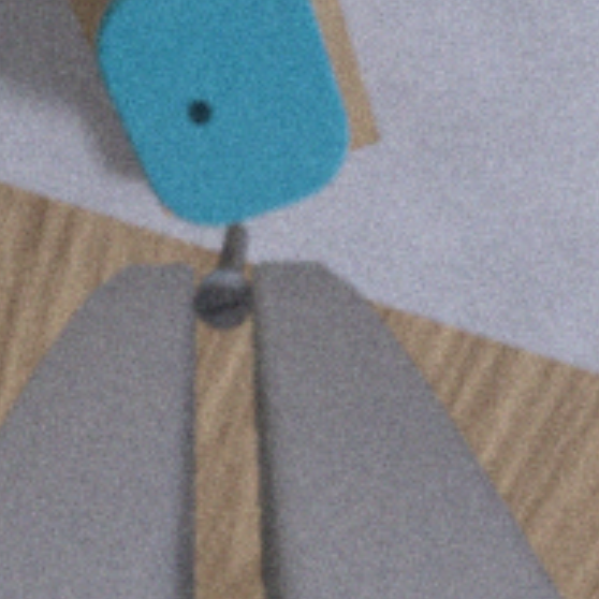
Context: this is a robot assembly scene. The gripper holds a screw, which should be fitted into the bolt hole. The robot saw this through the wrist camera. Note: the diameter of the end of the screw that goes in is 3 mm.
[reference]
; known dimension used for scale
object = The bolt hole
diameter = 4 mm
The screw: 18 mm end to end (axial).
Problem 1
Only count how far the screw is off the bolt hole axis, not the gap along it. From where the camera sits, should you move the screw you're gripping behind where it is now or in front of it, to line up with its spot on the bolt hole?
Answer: In front

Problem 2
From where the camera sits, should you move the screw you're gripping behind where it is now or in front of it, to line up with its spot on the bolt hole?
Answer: In front

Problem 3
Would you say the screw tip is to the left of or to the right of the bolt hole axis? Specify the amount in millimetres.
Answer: 4.8 mm right

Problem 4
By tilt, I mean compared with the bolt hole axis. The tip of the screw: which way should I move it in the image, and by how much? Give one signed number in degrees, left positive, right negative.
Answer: 6°
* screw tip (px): [237, 233]
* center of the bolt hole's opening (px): [199, 112]
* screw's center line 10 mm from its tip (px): [229, 273]
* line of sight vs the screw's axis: 25 deg
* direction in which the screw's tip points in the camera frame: [0.09, -0.52, 0.85]
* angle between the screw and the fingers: 10 deg
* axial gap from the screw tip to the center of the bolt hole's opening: 39.9 mm
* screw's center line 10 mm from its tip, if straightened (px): [239, 274]
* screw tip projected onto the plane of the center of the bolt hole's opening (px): [231, 118]
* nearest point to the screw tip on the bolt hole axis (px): [195, 226]
